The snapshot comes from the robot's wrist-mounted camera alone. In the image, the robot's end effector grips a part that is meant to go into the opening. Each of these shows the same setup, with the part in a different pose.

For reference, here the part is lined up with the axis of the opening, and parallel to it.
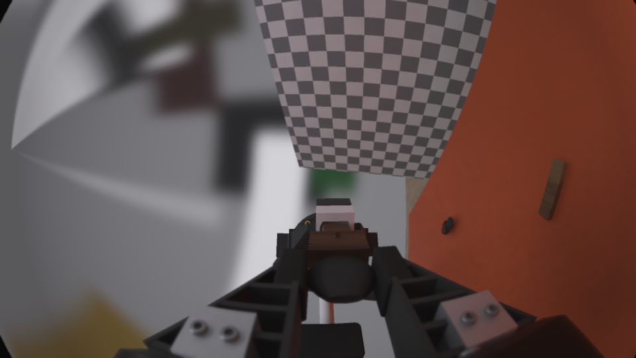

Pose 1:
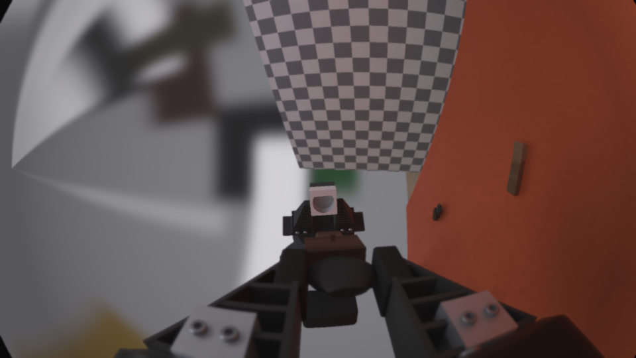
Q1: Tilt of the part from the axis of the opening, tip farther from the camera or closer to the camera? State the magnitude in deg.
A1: Farther, 8 degrees

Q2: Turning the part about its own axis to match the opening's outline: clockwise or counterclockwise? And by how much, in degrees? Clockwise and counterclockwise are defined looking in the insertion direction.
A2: Counterclockwise, 3 degrees

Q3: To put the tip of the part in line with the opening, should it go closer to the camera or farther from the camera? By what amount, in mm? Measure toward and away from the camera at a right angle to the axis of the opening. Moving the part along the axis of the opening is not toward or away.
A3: Closer, 1.2 mm
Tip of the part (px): (328, 238)

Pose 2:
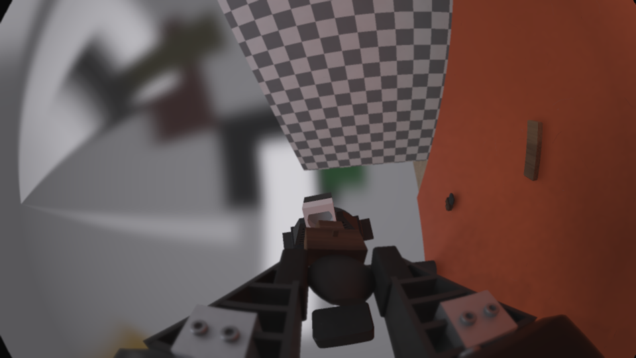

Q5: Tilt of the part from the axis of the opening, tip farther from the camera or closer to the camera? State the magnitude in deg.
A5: Closer, 4 degrees

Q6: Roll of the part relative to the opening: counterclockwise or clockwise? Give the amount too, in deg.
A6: Clockwise, 18 degrees

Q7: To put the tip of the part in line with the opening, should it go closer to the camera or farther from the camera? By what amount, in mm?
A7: Farther, 8.2 mm
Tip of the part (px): (328, 227)

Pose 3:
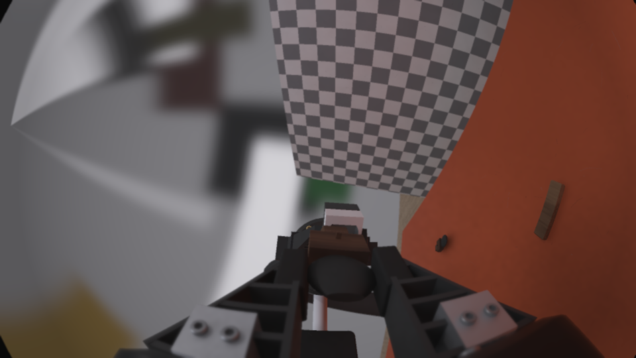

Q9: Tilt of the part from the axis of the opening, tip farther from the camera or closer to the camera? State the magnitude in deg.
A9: 0 degrees

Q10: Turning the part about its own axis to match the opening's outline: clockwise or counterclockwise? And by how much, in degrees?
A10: Counterclockwise, 3 degrees

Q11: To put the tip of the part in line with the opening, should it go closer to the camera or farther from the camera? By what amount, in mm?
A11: Farther, 1.5 mm
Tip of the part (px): (334, 233)

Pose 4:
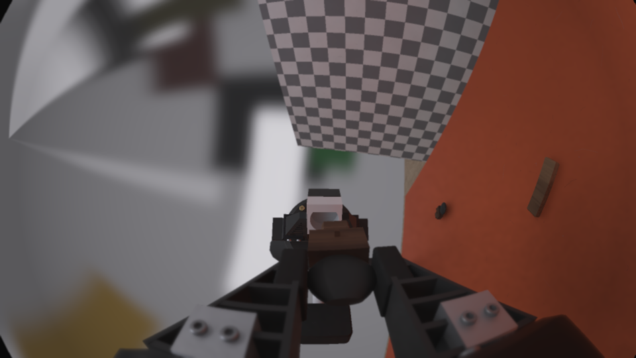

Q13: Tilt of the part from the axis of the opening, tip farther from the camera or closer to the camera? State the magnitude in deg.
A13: Farther, 2 degrees

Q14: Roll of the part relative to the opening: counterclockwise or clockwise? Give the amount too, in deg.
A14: Counterclockwise, 3 degrees

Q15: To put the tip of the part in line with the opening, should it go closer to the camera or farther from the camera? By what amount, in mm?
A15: Farther, 2.1 mm
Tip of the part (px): (335, 227)

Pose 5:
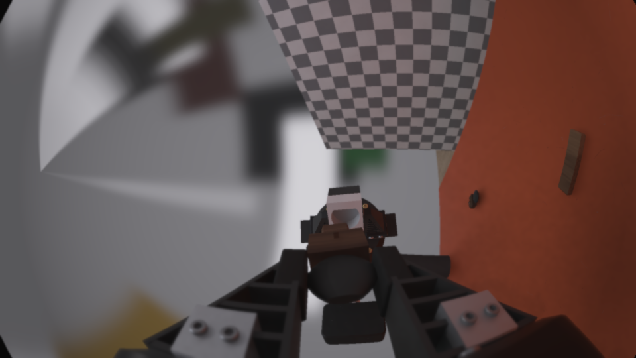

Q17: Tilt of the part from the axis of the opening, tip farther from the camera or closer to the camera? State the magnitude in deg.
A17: Farther, 6 degrees

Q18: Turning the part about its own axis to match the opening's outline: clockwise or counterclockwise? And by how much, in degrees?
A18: 0 degrees

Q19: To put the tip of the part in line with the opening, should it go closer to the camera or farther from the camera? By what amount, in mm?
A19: Closer, 0.9 mm
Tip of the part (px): (335, 230)

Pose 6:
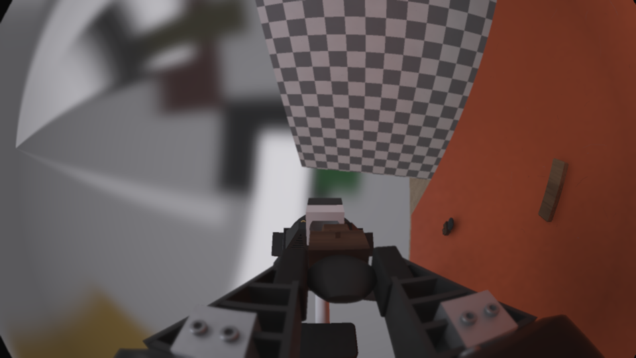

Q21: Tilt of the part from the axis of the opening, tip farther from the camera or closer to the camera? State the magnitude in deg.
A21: 0 degrees

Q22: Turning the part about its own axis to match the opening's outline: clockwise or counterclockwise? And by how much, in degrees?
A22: 0 degrees

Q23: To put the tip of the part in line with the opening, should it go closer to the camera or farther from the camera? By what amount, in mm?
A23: Closer, 0.4 mm
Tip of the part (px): (335, 230)

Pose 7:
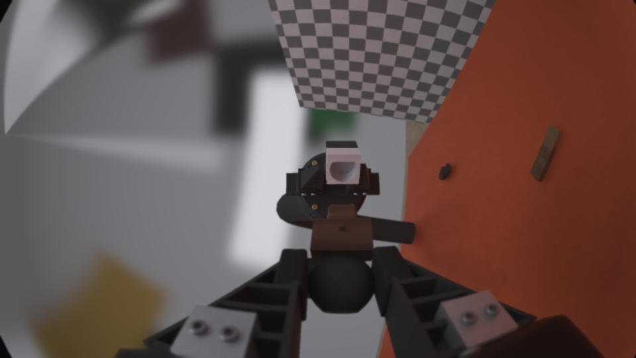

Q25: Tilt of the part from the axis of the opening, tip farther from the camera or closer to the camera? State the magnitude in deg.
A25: Closer, 9 degrees

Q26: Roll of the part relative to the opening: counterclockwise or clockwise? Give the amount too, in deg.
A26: Counterclockwise, 3 degrees

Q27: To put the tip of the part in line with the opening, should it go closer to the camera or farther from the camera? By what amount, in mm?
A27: Closer, 5.3 mm
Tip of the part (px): (342, 210)
